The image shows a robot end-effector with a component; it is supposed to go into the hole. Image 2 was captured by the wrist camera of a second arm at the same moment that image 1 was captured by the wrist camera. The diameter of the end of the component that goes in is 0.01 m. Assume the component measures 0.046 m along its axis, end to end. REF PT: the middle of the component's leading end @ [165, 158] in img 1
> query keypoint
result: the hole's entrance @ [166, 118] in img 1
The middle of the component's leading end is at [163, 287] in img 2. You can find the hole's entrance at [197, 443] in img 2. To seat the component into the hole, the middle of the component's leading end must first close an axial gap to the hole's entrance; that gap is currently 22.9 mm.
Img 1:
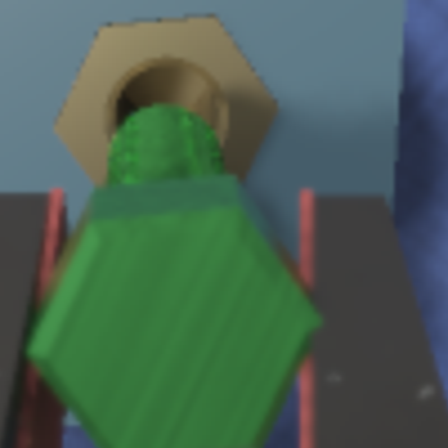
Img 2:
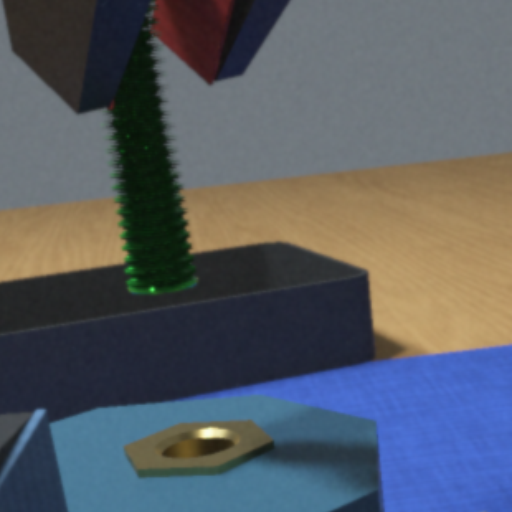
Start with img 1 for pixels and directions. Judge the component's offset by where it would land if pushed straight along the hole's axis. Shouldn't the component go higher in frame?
No
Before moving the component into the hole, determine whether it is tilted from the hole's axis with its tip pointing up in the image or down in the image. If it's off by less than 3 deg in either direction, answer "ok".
ok
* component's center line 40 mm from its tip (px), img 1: [174, 312]
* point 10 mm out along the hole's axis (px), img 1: [168, 141]
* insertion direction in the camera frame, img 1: [-0.08, -0.12, 0.99]
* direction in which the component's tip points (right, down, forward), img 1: [-0.08, -0.12, 0.99]
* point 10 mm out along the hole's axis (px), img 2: [187, 377]
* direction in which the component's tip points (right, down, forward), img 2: [0.09, 0.93, 0.34]
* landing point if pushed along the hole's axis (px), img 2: [187, 442]
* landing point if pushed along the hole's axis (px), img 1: [161, 102]
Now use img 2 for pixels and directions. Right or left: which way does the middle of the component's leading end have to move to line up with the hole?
right
